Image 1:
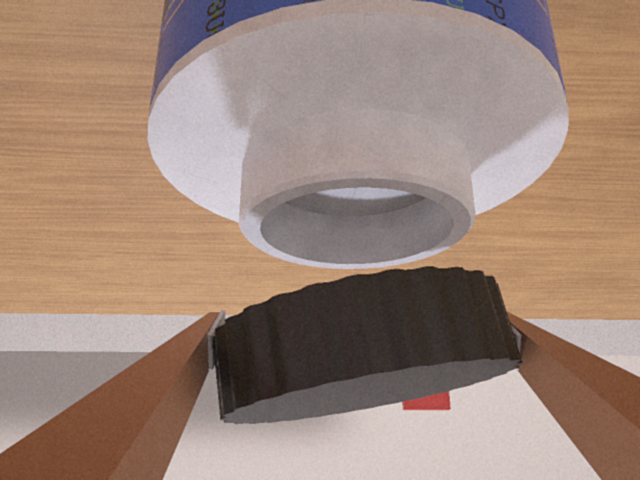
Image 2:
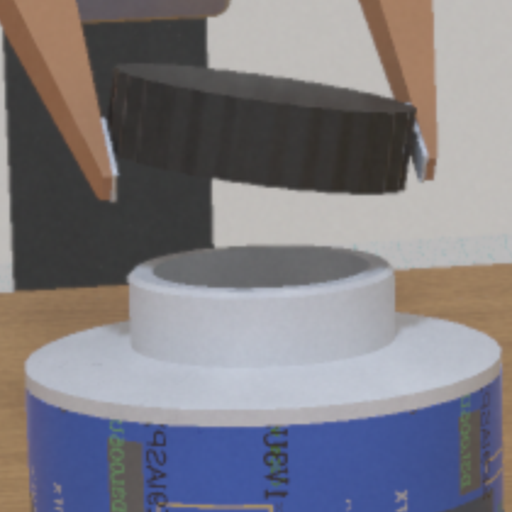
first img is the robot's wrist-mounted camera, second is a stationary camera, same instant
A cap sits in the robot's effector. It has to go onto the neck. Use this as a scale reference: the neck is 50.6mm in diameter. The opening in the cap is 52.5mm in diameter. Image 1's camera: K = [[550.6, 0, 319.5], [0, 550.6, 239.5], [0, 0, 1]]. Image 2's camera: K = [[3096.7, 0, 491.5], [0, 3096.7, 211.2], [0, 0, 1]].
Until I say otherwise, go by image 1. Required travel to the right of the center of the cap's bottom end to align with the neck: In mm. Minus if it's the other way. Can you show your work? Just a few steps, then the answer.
Leading end at (355, 318), neck at (355, 232)
Gap along the axis ≈ 19.2 mm
Pushed straight on, it lands at (353, 231)
Its miss has a component of 2.6 px to the left
Scale that way ≈ 4.62 px/mm
Offset = 2.6 / 4.62 = 0.6 mm
=> 0.6
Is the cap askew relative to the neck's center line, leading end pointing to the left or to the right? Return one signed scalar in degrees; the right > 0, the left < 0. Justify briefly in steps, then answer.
Leading end at (355, 318)
10 mm back along its center line: (365, 367)
If it were straight, that would be at (356, 368)
The difference has a component of 8.5 px to the right
At about 5.09 px/mm, that's 8.5 / 5.09 = 1.7 mm
Its back end leans asin(1.7 / 10) = 10° that way, so its leading end points to the left
=> -10
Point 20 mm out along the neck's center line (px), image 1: (358, 322)
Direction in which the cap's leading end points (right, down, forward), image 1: [-0.17, -0.91, 0.38]
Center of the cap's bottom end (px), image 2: (255, 167)
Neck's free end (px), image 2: (261, 267)
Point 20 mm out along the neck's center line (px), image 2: (258, 163)
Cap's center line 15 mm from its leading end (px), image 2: (266, 89)
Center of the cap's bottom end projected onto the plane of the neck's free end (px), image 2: (258, 267)
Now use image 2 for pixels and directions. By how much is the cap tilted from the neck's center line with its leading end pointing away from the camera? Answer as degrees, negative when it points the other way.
-2
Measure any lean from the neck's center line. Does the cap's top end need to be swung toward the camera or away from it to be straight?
The top end needs to be swung toward the camera.
